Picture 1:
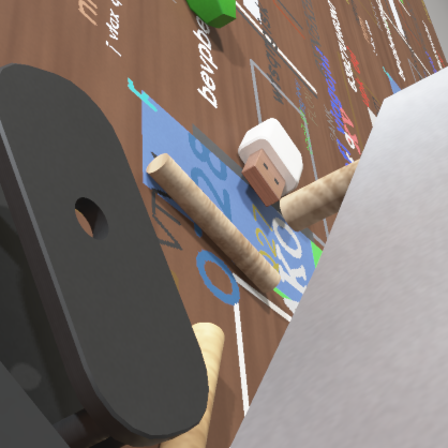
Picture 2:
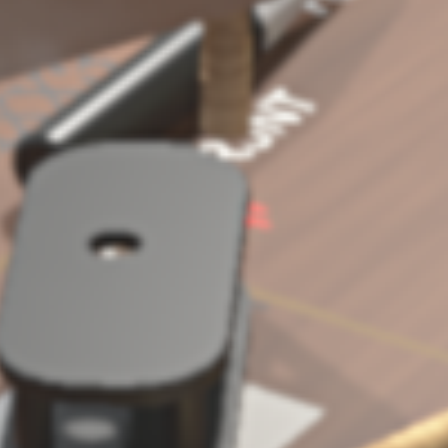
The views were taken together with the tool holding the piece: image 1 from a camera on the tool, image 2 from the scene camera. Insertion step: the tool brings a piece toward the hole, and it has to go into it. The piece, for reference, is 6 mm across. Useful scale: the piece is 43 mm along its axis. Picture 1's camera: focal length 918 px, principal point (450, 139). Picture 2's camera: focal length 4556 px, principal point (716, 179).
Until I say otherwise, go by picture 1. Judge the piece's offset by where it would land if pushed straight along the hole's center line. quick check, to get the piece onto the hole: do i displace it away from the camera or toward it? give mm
toward the camera, 11.9 mm

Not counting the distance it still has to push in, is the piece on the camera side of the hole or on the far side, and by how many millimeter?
On the far side, 11.9 mm.

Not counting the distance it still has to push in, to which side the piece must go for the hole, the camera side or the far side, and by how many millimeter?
To the camera side, 11.9 mm.

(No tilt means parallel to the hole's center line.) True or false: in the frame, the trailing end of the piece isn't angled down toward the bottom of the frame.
False

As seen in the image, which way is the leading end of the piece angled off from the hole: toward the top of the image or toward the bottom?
top

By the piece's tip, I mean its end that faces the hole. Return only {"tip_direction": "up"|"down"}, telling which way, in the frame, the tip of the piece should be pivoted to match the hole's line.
{"tip_direction": "down"}

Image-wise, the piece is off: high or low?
Low
